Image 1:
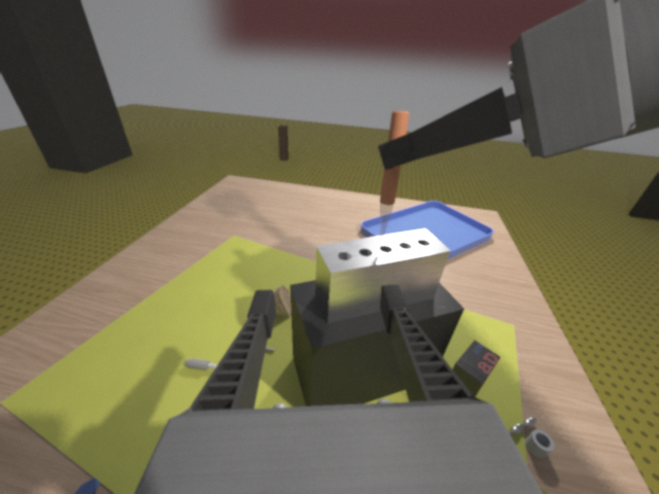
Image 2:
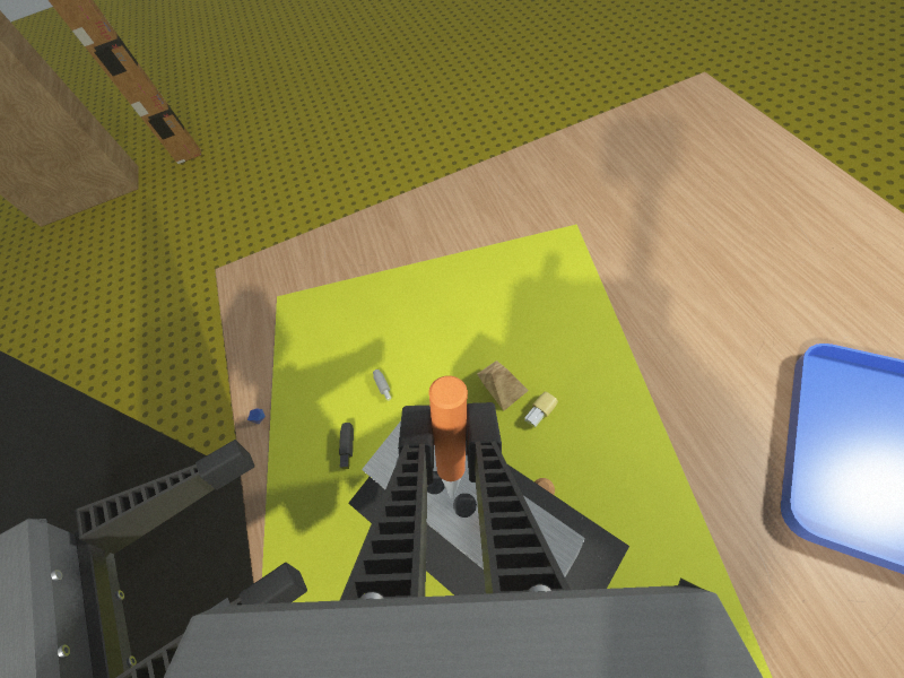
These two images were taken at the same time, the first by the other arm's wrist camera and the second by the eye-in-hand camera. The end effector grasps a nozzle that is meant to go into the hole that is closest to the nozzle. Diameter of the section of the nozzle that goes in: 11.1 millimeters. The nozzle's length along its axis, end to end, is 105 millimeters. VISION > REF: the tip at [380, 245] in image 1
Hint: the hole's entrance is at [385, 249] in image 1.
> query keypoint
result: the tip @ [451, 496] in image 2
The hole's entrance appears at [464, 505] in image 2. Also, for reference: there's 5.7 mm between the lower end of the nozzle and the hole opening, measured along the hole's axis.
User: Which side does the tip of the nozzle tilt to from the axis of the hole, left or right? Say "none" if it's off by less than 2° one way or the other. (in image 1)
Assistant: none

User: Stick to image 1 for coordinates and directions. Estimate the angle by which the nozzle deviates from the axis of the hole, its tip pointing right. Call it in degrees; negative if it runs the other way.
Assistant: 2

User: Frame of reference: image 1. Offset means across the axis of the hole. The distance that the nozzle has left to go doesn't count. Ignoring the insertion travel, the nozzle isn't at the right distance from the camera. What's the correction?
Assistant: Move it farther from the camera.

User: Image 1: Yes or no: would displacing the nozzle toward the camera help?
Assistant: No

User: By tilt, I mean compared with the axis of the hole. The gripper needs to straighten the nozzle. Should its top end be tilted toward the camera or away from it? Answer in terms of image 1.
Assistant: toward

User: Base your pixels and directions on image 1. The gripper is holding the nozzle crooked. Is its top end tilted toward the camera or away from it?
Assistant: away

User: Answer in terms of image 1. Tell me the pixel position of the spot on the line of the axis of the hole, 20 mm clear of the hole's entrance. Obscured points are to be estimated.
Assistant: [389, 229]

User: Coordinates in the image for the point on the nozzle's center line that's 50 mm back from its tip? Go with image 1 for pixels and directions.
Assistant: [389, 188]

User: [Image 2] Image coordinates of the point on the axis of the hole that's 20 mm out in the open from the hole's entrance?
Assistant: [458, 495]

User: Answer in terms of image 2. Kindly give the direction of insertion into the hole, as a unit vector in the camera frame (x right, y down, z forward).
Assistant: [0.17, 0.52, 0.84]

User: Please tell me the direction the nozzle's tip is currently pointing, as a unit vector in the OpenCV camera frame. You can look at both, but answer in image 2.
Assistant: [0.01, 0.59, 0.81]

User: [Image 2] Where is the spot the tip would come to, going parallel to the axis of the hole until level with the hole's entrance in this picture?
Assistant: [453, 498]

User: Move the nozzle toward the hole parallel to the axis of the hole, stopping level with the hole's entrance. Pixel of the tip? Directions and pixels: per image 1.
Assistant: [379, 250]

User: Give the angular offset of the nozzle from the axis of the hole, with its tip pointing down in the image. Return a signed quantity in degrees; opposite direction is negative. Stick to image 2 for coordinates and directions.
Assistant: 5
